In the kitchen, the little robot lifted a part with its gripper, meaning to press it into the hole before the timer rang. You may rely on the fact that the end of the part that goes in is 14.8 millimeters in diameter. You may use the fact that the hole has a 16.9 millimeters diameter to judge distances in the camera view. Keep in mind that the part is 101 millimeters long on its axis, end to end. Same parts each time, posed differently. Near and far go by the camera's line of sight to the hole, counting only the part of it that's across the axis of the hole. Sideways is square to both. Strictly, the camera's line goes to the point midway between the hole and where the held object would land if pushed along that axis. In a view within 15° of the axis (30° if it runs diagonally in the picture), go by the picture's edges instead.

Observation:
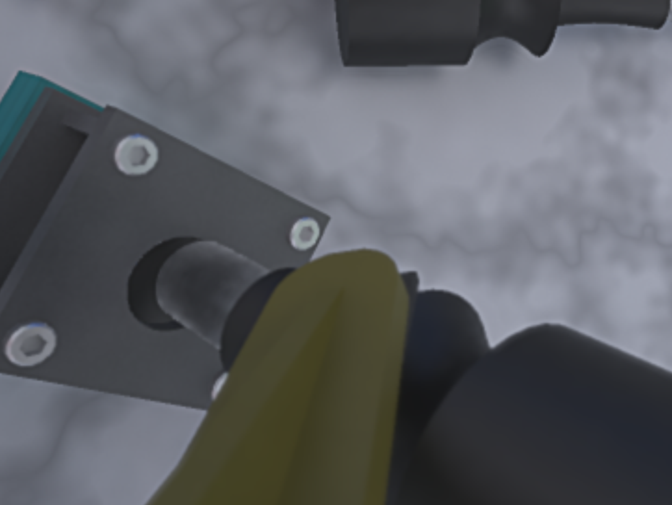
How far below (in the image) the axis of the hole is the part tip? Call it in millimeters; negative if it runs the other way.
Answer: -2.1
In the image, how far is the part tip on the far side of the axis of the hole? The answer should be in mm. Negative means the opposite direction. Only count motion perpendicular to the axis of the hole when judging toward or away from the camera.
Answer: 1.0
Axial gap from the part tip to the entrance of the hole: 2.7 mm

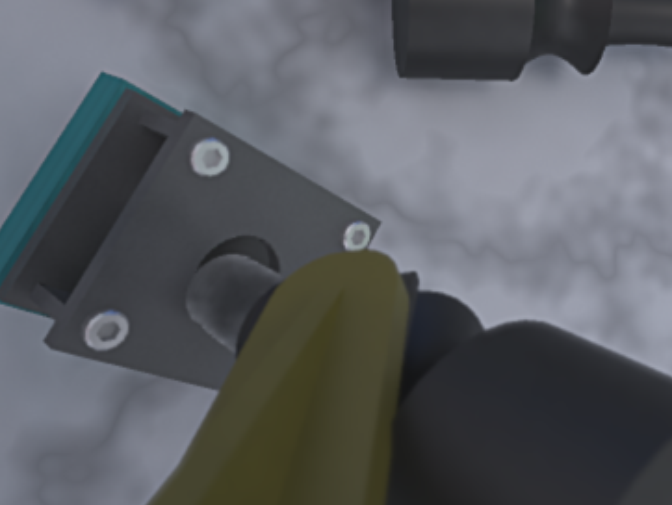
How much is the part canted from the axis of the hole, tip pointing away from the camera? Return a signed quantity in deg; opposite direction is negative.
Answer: 6
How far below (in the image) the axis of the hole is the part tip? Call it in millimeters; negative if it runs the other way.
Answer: 3.0
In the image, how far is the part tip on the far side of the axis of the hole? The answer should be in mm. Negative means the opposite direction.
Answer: -1.4
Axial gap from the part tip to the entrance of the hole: 1.1 mm

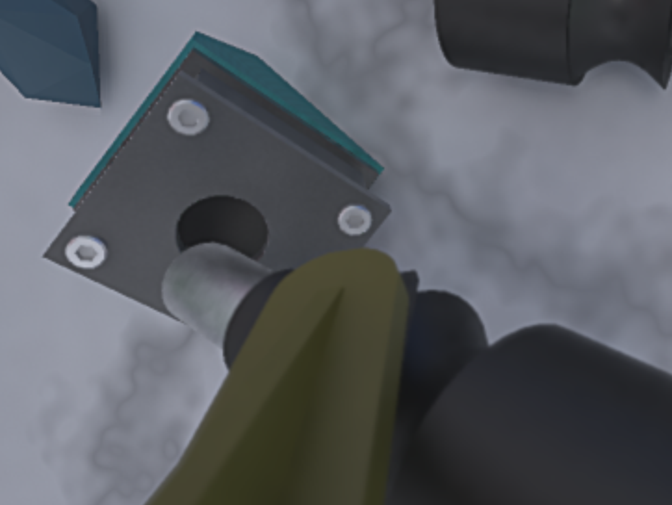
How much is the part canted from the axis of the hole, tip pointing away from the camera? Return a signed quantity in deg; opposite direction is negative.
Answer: 11
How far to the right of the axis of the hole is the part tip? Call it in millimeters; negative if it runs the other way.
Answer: -2.0
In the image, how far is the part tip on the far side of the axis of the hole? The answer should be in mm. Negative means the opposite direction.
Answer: 1.4
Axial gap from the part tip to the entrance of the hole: 17.9 mm

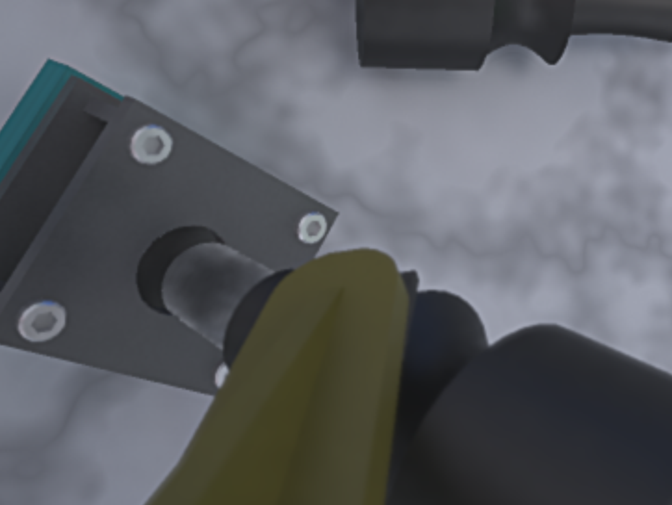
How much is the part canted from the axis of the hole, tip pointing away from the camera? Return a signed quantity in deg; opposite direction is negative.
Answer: 0
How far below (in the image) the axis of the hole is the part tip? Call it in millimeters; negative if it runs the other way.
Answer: 0.0
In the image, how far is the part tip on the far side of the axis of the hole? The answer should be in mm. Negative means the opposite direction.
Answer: 0.0
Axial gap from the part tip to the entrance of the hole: 6.3 mm

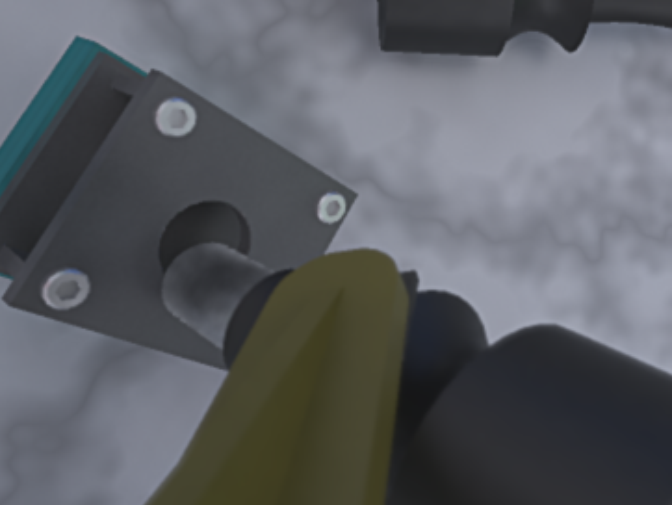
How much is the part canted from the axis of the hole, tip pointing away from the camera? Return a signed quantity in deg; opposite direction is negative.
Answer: -1
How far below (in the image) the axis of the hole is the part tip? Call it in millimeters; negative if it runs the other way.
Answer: 5.7
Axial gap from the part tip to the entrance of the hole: 5.7 mm

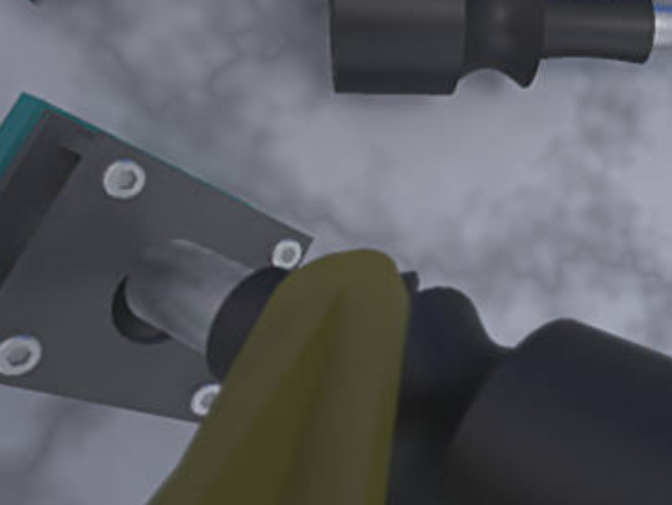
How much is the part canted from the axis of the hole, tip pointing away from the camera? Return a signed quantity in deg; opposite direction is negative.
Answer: -6
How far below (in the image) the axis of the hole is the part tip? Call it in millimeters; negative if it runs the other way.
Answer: -3.5
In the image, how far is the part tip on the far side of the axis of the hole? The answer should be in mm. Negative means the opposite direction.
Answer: -9.1
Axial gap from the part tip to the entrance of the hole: 11.7 mm

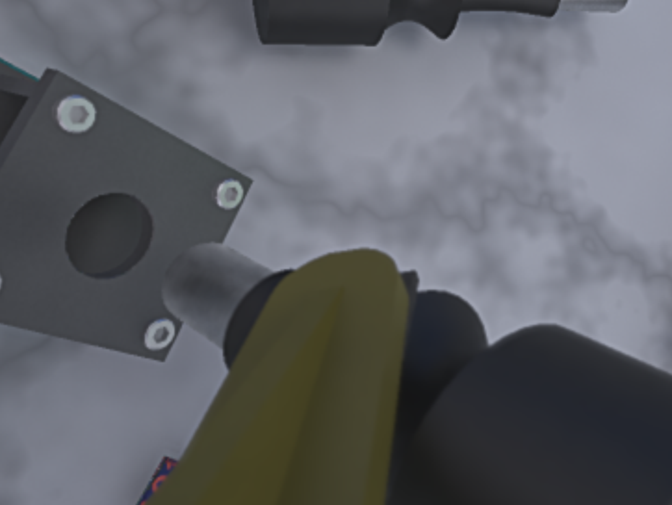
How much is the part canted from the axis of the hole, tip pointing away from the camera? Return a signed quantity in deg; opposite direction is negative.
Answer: 8
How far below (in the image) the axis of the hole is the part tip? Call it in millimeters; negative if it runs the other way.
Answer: 2.0
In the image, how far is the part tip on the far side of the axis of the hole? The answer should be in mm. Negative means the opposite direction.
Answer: 1.5
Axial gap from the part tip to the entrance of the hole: 26.5 mm

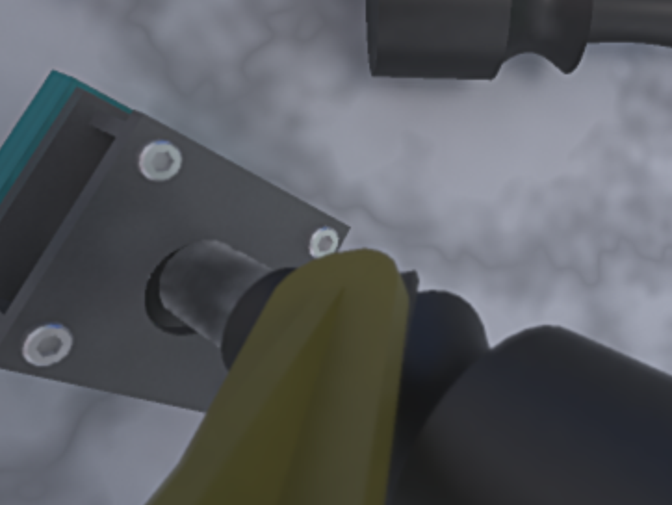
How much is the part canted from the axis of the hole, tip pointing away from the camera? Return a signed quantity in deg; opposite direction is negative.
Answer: -1
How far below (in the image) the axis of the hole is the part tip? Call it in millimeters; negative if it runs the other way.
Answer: -2.0
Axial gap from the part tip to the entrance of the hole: 0.2 mm
